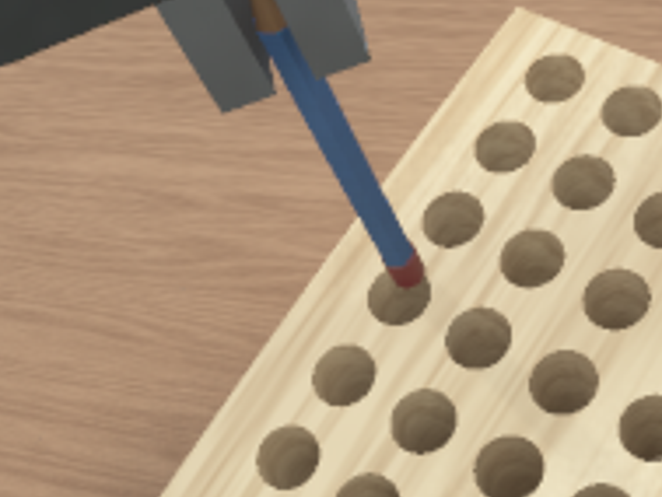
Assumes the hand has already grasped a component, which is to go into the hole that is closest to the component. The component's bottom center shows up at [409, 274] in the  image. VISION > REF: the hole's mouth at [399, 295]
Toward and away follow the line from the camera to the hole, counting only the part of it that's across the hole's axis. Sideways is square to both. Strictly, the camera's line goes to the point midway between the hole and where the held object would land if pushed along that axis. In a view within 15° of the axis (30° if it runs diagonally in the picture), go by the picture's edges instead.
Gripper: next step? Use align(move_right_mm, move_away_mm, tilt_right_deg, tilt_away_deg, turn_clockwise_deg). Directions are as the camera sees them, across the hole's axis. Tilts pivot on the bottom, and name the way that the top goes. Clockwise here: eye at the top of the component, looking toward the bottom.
align(-4.7, -2.2, -1, 2, 0)
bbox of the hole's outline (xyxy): [367, 266, 431, 325]
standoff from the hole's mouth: 2.2 mm
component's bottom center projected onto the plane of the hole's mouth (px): [411, 278]
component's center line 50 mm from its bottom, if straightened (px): [344, 159]
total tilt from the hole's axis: 2°
